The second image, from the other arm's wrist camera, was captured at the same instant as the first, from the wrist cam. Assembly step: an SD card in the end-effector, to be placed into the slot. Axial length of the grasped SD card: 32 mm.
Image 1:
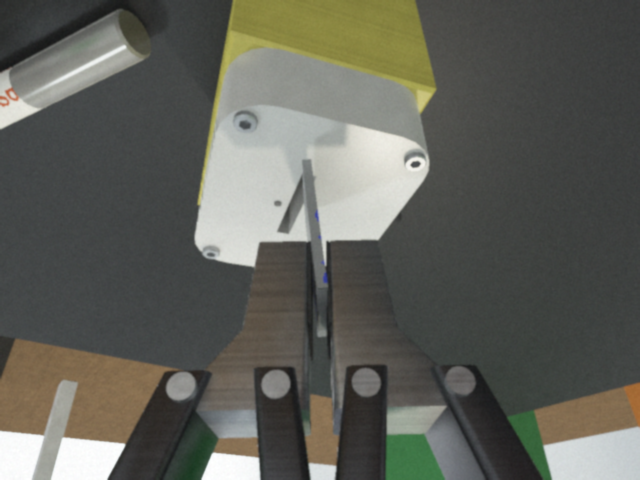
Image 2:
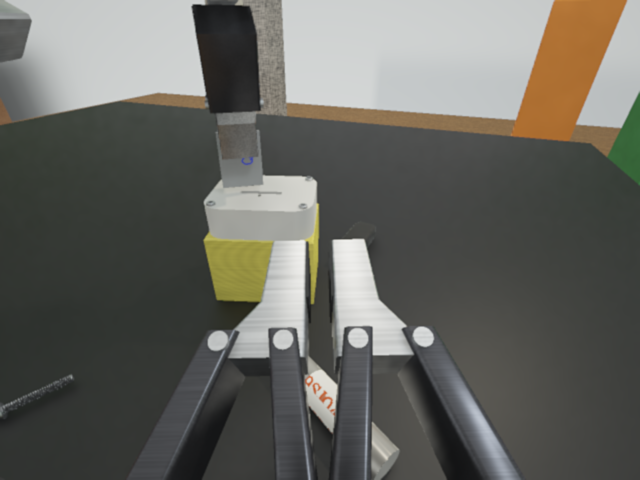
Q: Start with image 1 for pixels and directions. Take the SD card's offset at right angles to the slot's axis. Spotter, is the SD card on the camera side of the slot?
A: Yes

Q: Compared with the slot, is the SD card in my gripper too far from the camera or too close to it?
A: It's too close to the camera.

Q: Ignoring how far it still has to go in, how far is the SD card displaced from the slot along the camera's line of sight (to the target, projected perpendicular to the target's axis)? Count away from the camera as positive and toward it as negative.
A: -10 mm

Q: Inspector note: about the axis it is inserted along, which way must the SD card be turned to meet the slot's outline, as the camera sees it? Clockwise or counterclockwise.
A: clockwise

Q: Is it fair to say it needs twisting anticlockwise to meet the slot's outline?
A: No

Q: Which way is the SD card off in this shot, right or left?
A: It's off to the right.

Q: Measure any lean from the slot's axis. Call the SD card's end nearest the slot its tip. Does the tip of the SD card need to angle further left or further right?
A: Further right
